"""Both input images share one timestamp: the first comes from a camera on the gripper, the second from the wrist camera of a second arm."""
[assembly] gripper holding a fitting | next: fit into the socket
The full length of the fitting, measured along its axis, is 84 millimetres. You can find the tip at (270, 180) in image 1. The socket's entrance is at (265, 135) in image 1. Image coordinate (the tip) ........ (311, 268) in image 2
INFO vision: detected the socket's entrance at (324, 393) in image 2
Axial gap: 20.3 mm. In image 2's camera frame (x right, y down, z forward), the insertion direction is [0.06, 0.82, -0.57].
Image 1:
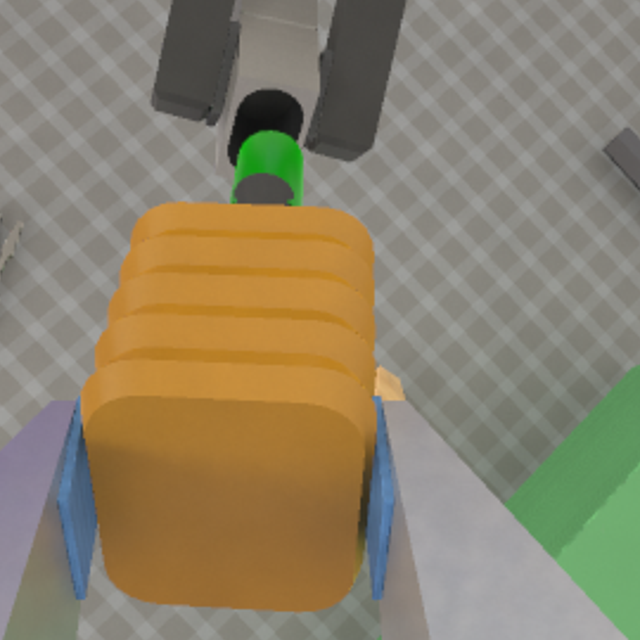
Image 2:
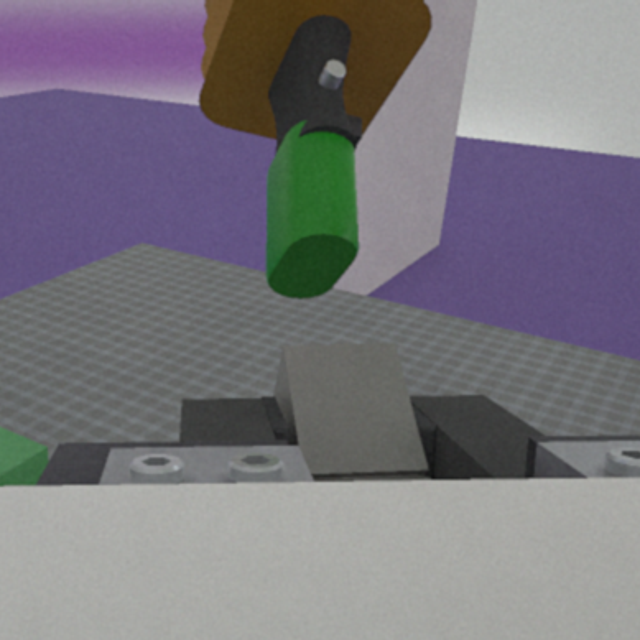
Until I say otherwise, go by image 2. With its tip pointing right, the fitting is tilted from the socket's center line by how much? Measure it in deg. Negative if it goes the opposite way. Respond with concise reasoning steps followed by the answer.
Tip at (311, 268)
50 mm back along its center line: (307, 42)
If it were straight, that would be at (274, 83)
The difference has a component of 39.0 px right
At about 5.34 px/mm, that's 39.0 / 5.34 = 7.3 mm
Its rear end leans asin(7.3 / 50) = 8° that way, so its tip points left
Answer: -8

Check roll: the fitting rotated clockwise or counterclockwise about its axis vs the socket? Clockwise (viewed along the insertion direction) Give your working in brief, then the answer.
Across its tip, its midline runs from (278, 262) to (343, 275)
Matched to the socket, that would run from (276, 266) to (345, 270)
So it's rolled about 13° counterclockwise
Answer: counterclockwise

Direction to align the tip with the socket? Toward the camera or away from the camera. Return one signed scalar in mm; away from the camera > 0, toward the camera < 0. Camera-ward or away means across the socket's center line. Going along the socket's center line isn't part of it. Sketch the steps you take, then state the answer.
Image 2: tip at (311, 268), socket at (324, 393)
Image 1: tip at (270, 180), socket at (265, 135)
Let g be the gap along the axis, d the offset away from image 2's camera, and s the offset to the right in image 2
s ≈ 1.5 mm
In image 2 it looks 20.0 mm out along the axis: 0.83 g - 0.56 d = 20.0
In image 1 it looks 7.7 mm out along the axis: 0.6 g + 0.71 d - 0.37 s = 7.7
Solving: g = 20.3 mm, d = -5.6 mm
Answer: 5.6

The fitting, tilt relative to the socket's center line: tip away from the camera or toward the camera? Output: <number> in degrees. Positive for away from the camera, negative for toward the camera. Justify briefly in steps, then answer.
Tip at (311, 268)
50 mm back along its center line: (307, 42)
If it were straight, that would be at (274, 83)
The difference has a component of 34.8 px toward the camera
At about 4.69 px/mm, that's 34.8 / 4.69 = 7.4 mm
Its rear end leans asin(7.4 / 50) = 9° that way, so its tip points away from the camera
Answer: 9
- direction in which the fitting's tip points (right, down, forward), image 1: [0.07, -0.67, 0.74]
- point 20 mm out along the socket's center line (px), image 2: (306, 294)
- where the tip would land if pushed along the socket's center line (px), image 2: (331, 370)
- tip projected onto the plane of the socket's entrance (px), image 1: (272, 111)

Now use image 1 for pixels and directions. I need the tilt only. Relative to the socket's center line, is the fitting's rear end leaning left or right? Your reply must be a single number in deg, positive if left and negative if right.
3

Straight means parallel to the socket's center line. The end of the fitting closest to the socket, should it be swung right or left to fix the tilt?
It should be swung left.
